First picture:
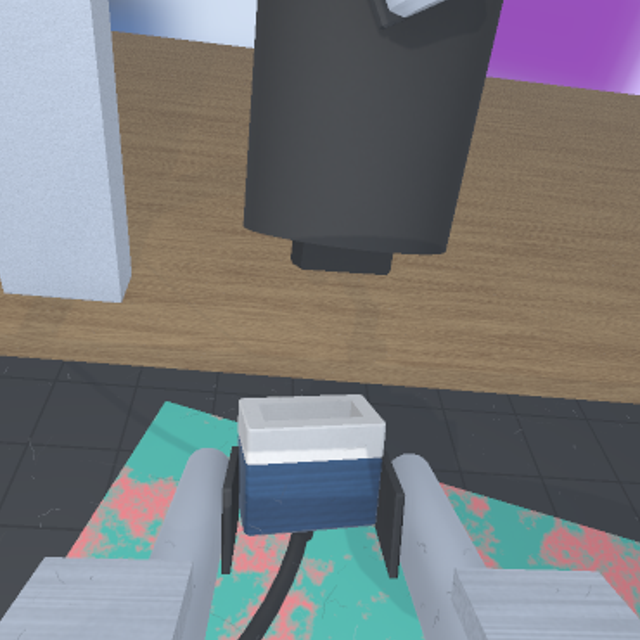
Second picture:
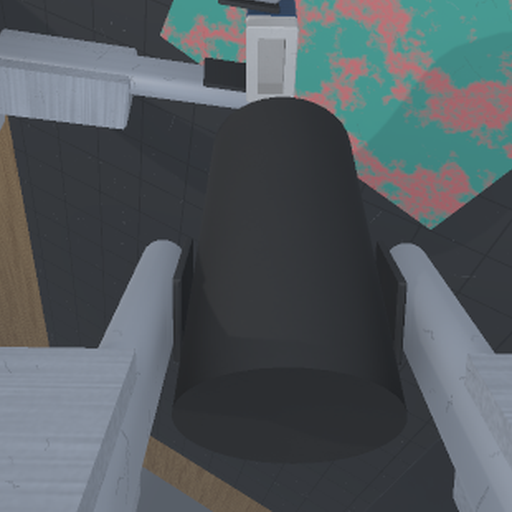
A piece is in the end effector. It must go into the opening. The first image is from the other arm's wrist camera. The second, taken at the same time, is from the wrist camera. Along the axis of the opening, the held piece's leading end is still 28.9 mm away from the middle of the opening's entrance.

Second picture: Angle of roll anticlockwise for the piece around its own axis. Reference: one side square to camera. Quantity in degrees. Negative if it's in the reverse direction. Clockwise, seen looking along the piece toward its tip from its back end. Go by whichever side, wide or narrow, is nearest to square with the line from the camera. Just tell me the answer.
2
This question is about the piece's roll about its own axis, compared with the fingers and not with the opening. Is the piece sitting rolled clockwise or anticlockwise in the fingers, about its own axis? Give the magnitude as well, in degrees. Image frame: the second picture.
6° anticlockwise
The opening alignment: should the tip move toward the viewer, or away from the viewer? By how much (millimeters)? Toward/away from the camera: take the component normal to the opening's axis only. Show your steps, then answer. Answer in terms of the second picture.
The second picture: tip at (281, 137), opening at (271, 67)
The first picture: tip at (339, 269), opening at (310, 410)
Let g be the gap along the axis, d the offset away from the second picture's camera, and s the offset to the right in the second picture
s ≈ 2.3 mm
In the second picture it looks 19.6 mm out along the axis: 0.53 g + 0.85 d - 0.01 s = 19.6
In the first picture it looks 28.0 mm out along the axis: 0.92 g + 0.13 d + 0.38 s = 28.0
Solving: g = 28.8 mm, d = 5.2 mm
Answer: 5.2 mm toward
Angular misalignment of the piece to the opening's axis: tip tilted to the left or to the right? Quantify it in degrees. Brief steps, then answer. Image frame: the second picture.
Tip at (281, 137)
50 mm back along its center line: (285, 302)
If it were straight, that would be at (288, 293)
The difference has a component of 3.4 px to the left
At about 4.85 px/mm, that's 3.4 / 4.85 = 0.7 mm
Its back end leans asin(0.7 / 50) = 1° that way, so its tip points to the right
Answer: 1° right
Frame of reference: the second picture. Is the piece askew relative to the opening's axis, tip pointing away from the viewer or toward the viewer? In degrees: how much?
4° toward
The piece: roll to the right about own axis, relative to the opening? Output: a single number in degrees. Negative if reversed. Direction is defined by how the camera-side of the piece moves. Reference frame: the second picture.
-6
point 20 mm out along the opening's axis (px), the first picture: (316, 316)
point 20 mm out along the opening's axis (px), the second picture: (272, 104)
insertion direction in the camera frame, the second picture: [0.01, -0.61, 0.79]
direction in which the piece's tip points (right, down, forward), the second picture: [0.02, -0.67, 0.75]
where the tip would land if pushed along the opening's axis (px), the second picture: (278, 80)
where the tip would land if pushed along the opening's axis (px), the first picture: (329, 404)
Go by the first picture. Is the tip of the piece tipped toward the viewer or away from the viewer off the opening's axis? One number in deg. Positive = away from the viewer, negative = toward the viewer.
-1
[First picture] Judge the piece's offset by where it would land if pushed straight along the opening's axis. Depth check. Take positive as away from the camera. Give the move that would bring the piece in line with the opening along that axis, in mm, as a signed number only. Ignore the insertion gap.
-3.8
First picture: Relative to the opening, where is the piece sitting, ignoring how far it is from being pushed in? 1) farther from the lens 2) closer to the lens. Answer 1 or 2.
1
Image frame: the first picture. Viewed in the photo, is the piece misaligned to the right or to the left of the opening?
Right
